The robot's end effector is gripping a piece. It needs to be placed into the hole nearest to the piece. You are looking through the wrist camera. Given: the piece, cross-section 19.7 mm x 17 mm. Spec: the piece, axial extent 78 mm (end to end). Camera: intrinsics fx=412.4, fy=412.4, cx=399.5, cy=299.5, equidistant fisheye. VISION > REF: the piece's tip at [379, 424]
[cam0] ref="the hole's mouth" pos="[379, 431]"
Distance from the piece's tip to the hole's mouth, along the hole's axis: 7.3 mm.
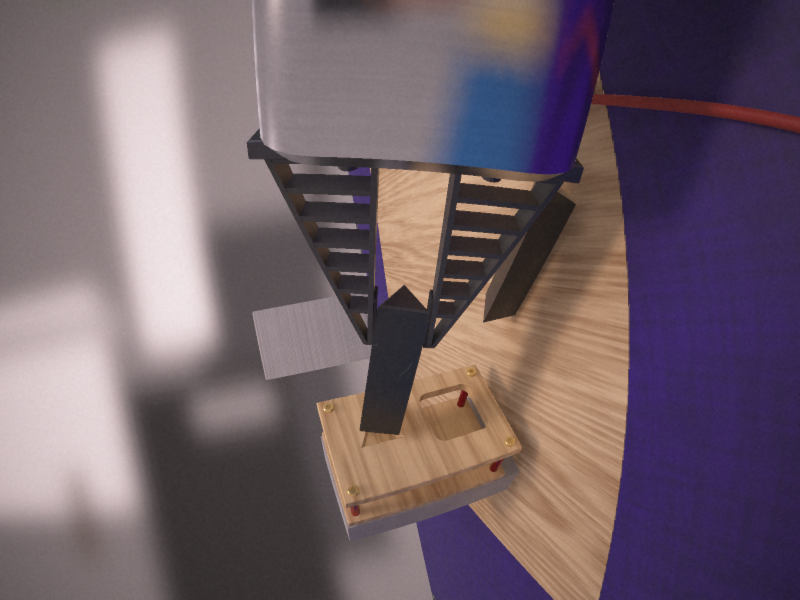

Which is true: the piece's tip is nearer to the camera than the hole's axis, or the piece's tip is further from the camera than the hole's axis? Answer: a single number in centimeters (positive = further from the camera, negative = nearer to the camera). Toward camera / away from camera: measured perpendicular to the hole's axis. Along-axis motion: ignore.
-0.02

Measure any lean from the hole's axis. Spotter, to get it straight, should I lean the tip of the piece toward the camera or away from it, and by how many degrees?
Away from the camera, 7°

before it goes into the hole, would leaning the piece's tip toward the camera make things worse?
yes

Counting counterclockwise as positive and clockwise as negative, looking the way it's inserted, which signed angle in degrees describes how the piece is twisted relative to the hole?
-20°
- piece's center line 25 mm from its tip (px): [386, 392]
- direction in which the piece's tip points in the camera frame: [-0.15, 0.80, 0.58]
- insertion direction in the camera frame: [-0.07, 0.73, 0.68]
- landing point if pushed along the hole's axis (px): [379, 431]
